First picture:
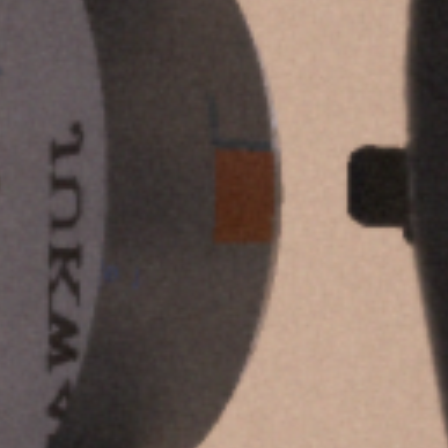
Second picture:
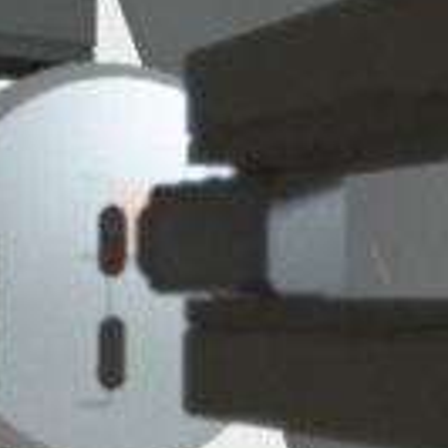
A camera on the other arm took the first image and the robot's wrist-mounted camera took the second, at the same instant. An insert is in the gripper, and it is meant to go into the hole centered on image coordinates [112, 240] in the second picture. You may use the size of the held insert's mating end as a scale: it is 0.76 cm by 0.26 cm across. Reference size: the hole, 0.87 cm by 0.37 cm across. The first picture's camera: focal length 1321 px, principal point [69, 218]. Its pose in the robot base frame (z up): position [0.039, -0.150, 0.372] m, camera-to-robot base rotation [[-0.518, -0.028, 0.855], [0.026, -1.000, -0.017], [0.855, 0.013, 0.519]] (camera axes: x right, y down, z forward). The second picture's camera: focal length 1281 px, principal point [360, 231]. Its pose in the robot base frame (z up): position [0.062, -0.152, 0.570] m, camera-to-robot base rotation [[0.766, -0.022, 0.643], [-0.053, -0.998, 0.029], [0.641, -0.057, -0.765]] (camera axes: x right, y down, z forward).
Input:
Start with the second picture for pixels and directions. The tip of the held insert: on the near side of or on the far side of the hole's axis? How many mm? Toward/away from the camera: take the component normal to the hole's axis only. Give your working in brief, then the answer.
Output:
The second picture: tip at [144, 241], hole at [112, 240]
The first picture: tip at [355, 185], hole at [150, 170]
Let g be the gap along the axis, d the offset away from the second picture's camera, and s the offset downward in the second picture
s ≈ 0.3 mm
In the second picture it looks 3.2 mm out along the axis: 0.4 g + 0.92 d = 3.2
In the first picture it looks 18.8 mm out along the axis: 0.87 g - 0.49 d - 0.01 s = 18.8
Solving: g = 18.9 mm, d = -4.8 mm
So: near side, 4.8 mm
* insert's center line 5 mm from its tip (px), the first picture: [398, 187]
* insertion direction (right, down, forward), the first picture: [-0.90, -0.03, -0.43]
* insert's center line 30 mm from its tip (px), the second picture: [301, 231]
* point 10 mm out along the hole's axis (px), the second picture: [149, 237]
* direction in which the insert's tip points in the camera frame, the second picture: [-0.57, 0.03, 0.82]
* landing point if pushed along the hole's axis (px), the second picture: [73, 247]
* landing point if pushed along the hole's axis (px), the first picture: [177, 176]
